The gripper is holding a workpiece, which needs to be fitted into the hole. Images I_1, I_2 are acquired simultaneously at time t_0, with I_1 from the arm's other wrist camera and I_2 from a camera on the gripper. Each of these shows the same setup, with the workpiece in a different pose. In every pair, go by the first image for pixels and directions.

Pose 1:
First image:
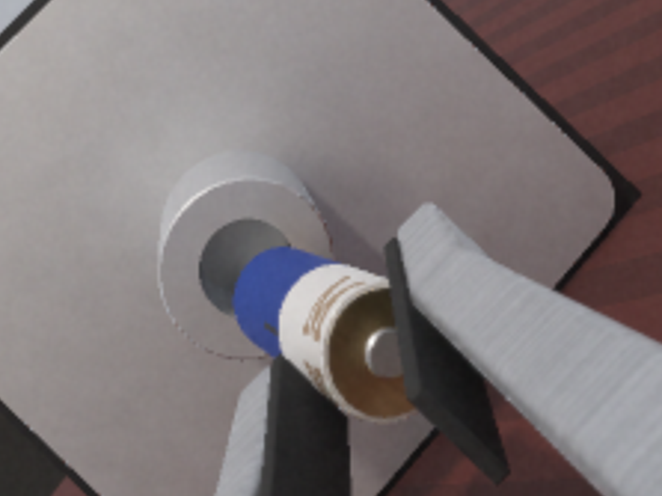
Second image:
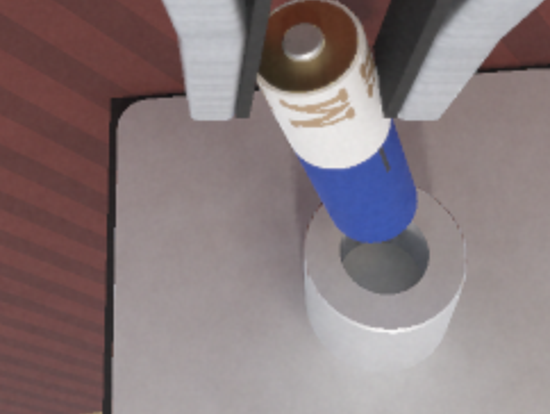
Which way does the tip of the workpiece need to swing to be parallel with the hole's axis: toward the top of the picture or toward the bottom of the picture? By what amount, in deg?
8 deg up
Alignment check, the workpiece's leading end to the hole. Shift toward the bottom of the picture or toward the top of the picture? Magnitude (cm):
0.13 cm up

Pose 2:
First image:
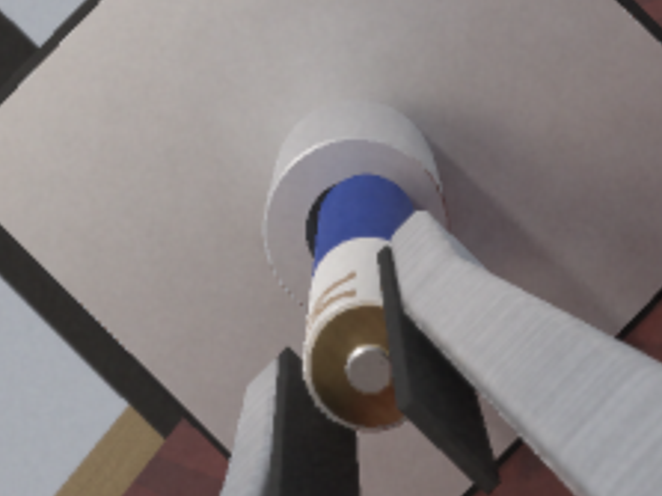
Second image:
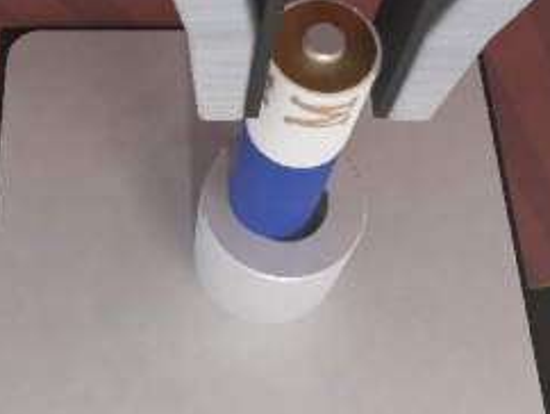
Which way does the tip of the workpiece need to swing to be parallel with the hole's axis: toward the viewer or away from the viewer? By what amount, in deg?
0 deg
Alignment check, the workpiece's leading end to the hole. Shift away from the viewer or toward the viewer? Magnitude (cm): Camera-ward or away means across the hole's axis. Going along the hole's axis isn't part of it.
0.12 cm away

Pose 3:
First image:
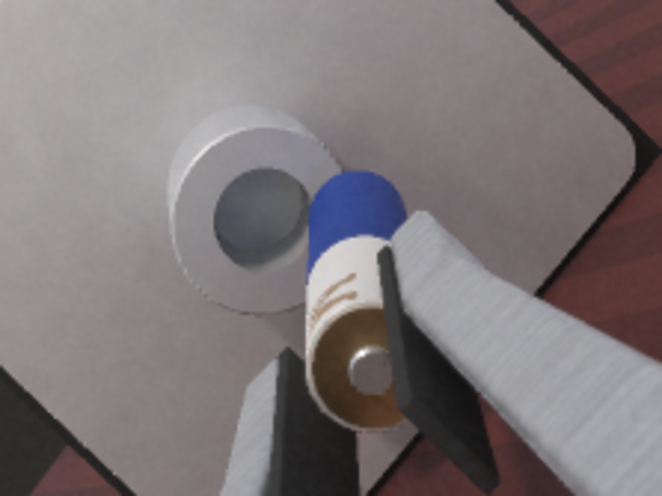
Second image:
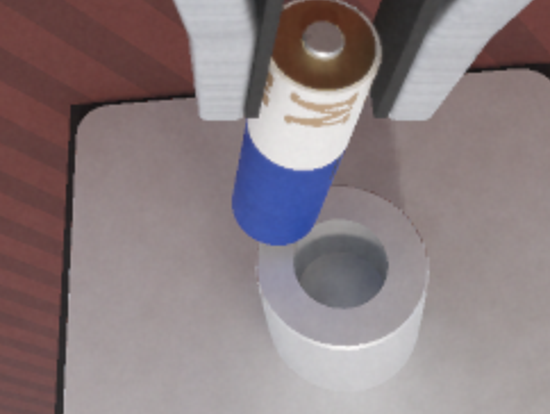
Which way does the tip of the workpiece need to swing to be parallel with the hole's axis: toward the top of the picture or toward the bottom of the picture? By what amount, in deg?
7 deg down
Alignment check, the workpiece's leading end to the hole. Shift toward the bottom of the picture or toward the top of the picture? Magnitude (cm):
0.05 cm down
